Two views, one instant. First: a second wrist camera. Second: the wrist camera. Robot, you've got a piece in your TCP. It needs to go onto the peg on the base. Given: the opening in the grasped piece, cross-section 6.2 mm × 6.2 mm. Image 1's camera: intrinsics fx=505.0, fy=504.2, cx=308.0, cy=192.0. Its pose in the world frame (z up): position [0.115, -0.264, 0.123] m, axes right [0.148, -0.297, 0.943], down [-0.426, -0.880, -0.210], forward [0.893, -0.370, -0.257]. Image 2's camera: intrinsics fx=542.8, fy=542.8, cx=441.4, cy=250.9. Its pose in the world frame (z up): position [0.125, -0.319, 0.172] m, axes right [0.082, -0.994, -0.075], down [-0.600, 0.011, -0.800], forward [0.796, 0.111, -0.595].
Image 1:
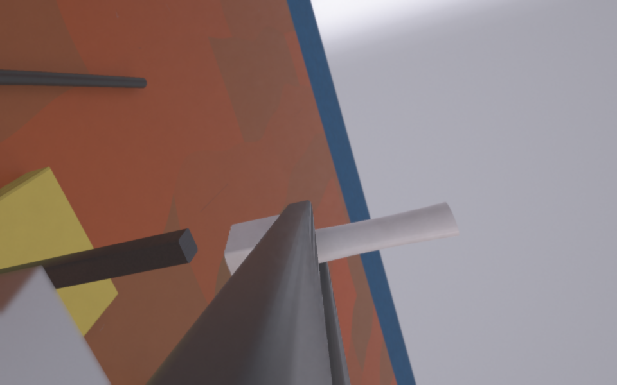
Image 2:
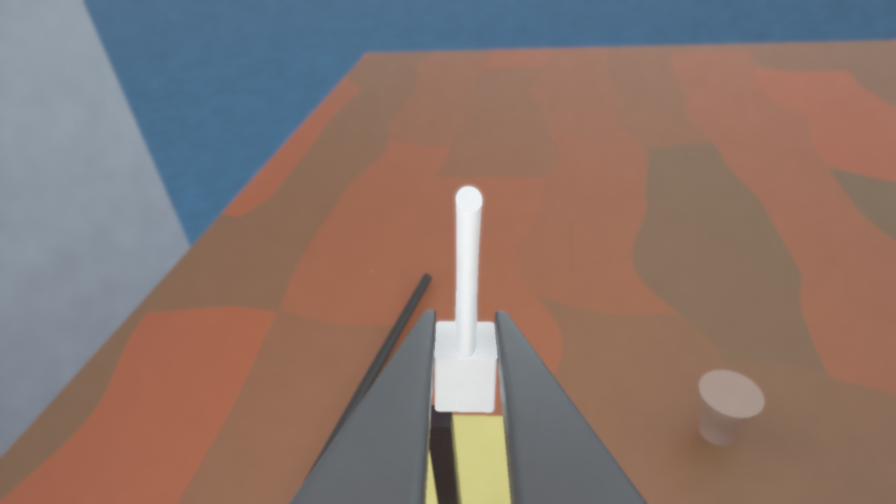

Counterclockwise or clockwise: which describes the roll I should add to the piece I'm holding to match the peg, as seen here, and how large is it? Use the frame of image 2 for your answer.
Clockwise, 3°.
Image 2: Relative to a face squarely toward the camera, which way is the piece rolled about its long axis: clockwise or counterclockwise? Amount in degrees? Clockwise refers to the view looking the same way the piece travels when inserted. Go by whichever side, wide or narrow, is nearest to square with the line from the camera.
counterclockwise, 2°
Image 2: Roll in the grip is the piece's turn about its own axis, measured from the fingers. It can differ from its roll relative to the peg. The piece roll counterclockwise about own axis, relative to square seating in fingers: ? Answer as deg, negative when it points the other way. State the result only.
0
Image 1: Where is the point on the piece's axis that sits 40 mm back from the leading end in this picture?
(427, 223)
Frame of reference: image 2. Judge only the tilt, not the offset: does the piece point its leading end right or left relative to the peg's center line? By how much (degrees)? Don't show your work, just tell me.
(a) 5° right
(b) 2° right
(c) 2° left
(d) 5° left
d
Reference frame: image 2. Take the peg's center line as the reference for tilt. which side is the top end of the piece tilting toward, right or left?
right
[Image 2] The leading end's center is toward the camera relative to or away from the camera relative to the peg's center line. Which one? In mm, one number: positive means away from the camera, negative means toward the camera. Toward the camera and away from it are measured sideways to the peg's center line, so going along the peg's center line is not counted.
-0.9
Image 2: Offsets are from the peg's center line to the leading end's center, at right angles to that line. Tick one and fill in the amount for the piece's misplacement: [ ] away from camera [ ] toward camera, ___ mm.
Toward camera, 0.9 mm
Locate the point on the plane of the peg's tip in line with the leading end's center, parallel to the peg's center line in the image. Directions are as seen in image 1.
(199, 269)
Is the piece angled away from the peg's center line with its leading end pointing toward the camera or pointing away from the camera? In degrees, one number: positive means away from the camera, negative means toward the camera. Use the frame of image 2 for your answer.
-7
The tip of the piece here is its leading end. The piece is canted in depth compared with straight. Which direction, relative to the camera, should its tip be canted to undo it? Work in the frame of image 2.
Away from the camera
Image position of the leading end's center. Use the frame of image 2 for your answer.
(464, 391)
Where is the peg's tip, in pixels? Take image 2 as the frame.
(438, 415)
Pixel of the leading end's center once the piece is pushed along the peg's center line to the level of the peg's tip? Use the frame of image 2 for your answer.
(466, 416)
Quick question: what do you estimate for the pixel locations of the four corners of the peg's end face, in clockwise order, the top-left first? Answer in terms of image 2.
(427, 405), (452, 405), (450, 427), (424, 426)
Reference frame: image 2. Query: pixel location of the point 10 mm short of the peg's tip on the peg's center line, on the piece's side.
(435, 386)
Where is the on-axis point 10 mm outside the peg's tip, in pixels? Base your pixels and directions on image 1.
(232, 236)
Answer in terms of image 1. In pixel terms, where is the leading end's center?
(236, 262)
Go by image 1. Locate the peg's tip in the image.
(188, 245)
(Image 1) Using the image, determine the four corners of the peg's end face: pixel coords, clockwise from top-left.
(188, 226), (198, 249), (188, 264), (177, 240)
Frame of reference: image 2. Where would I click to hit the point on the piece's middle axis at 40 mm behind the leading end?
(468, 223)
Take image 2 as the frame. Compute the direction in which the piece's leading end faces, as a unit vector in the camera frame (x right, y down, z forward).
[0.00, 0.87, 0.48]
